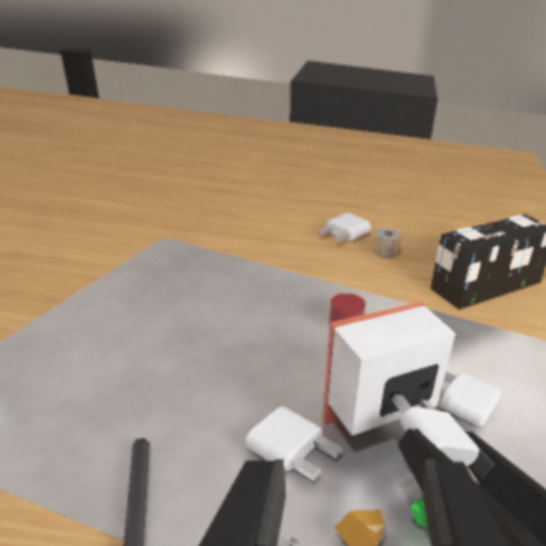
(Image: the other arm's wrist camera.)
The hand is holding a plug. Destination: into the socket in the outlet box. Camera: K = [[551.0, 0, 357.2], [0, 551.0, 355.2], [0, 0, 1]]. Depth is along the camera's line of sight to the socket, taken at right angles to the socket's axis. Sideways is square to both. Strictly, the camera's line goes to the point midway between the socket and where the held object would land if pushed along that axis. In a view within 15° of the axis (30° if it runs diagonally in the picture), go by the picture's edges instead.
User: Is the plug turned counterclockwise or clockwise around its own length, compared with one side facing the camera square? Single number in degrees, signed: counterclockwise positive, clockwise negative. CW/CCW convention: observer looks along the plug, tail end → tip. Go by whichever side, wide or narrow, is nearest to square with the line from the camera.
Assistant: 29
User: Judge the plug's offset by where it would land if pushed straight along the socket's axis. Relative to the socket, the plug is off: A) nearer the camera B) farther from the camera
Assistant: B
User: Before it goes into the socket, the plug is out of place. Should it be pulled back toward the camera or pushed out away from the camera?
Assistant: Pulled back
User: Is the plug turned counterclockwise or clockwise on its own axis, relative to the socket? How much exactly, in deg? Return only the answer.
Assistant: Clockwise, 26°
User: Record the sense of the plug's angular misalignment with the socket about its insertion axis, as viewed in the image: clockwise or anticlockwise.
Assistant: clockwise
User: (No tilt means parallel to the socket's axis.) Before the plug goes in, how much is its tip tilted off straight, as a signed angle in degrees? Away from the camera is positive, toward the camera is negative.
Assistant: +6°
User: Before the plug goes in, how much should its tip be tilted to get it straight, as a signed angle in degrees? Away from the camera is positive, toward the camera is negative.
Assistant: -6°
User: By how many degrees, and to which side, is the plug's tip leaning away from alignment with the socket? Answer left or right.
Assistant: 2 degrees, right
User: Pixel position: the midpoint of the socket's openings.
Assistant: (409, 390)
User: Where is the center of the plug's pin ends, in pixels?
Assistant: (410, 399)
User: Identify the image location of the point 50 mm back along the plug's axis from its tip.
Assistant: (454, 456)
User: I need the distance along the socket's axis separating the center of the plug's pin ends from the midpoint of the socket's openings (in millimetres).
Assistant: 2.6 mm
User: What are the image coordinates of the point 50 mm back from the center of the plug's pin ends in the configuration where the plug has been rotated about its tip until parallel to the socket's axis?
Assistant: (460, 456)
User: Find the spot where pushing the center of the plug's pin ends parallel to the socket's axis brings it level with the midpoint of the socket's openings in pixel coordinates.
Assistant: (407, 397)
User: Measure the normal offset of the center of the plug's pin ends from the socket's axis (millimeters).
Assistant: 5.6 mm
